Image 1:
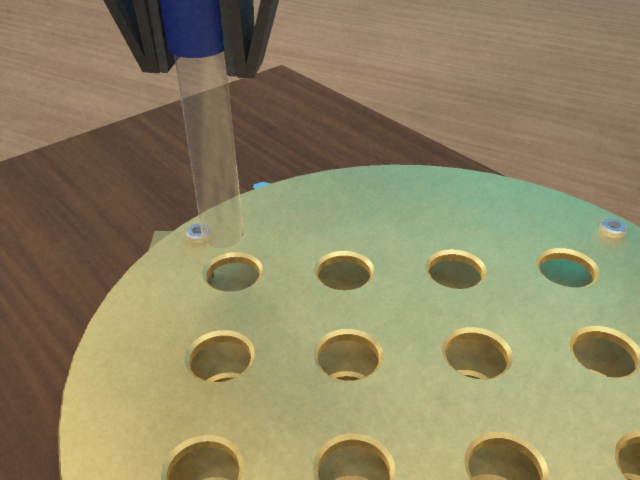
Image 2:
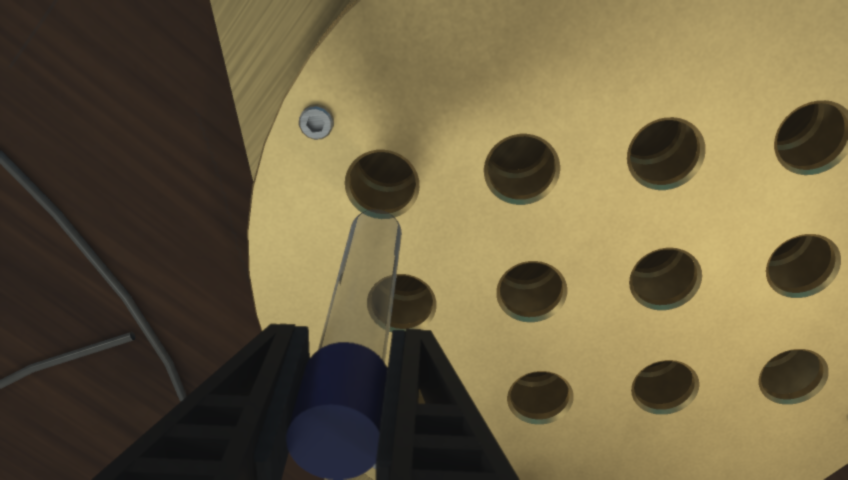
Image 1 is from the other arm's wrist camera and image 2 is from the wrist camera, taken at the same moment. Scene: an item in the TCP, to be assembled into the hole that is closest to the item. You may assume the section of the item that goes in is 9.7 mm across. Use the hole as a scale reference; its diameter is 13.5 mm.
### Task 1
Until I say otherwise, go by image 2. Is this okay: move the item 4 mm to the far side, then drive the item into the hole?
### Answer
No. That move goes the wrong way. Move the item 4 mm to the near side. Then push it straight in.
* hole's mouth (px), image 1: (232, 271)
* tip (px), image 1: (223, 236)
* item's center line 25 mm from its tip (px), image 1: (211, 143)
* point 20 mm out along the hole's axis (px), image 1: (224, 206)
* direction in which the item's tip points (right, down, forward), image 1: [0.01, 0.79, 0.62]
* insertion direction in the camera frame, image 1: [0.01, 0.79, 0.62]
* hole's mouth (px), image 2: (382, 185)
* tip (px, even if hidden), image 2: (376, 230)
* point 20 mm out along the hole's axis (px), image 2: (373, 227)
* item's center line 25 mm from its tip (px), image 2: (362, 298)
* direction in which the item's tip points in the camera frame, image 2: [0.03, -0.44, 0.90]
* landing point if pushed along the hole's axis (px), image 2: (382, 201)
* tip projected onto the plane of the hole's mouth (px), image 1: (229, 280)

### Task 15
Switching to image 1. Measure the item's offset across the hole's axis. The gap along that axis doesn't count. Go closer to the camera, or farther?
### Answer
Farther.

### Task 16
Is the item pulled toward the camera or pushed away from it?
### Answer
pulled
